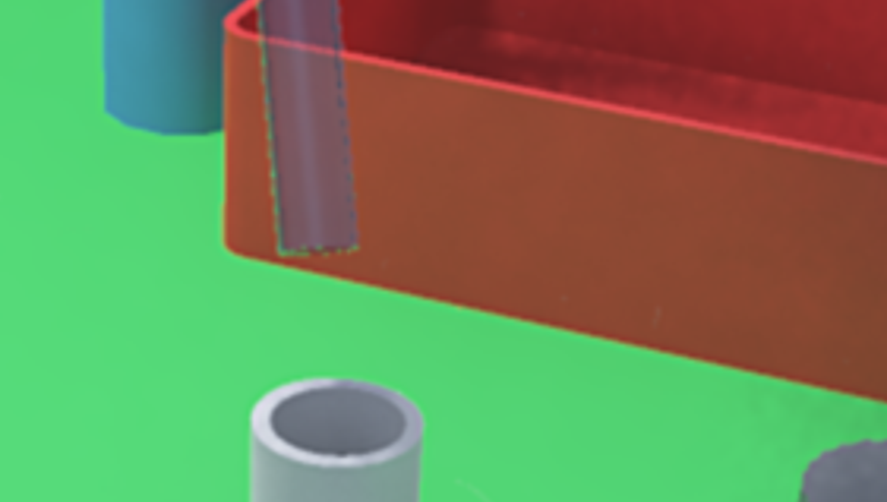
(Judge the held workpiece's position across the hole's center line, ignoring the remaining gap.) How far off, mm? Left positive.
3 mm
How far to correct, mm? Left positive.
-3 mm
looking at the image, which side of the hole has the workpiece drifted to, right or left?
left
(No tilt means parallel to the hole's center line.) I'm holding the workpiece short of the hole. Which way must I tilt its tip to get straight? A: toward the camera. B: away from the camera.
B
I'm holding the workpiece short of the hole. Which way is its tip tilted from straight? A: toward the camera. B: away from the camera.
A
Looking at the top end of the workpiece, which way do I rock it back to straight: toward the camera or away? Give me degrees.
Toward the camera, 32°
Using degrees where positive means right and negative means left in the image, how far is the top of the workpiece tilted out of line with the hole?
-7°
